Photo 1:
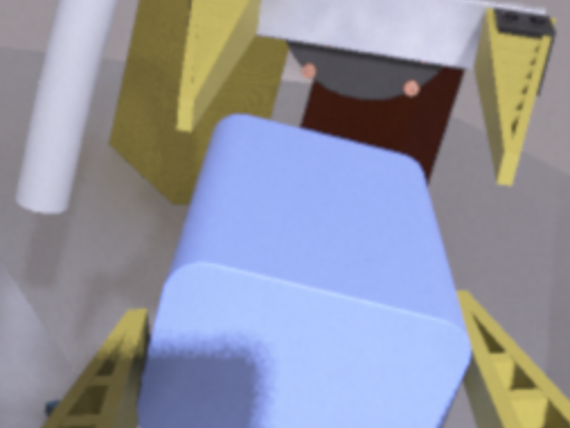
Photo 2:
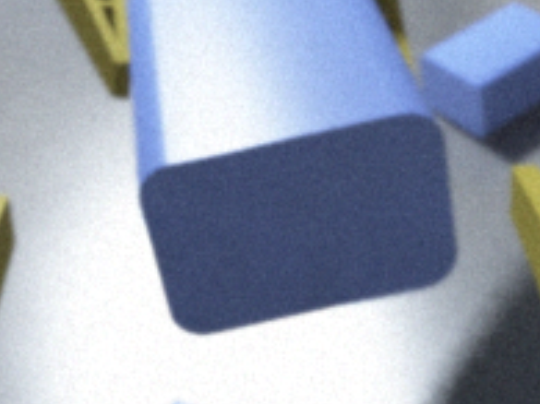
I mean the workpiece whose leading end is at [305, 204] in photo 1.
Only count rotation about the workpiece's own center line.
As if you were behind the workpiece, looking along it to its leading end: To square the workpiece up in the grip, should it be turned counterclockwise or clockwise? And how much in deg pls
Counterclockwise, 17.6°
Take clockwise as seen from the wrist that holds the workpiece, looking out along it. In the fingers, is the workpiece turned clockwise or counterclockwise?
Clockwise
